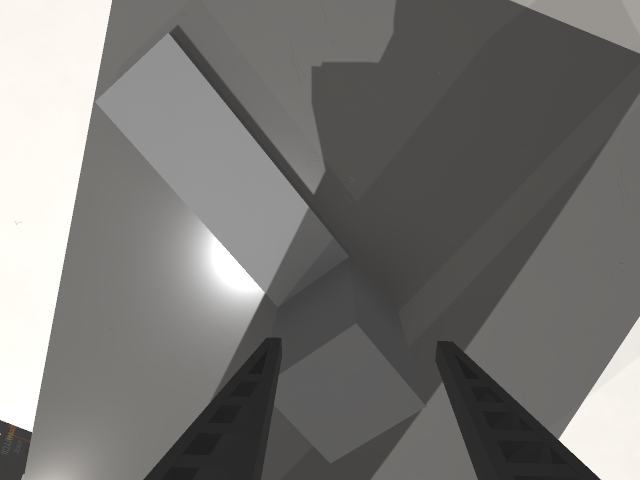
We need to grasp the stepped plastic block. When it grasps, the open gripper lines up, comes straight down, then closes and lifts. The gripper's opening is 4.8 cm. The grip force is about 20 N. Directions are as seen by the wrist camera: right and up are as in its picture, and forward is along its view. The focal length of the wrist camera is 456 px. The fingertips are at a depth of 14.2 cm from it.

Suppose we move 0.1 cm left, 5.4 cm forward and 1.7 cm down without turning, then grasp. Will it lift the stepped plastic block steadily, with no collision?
No.
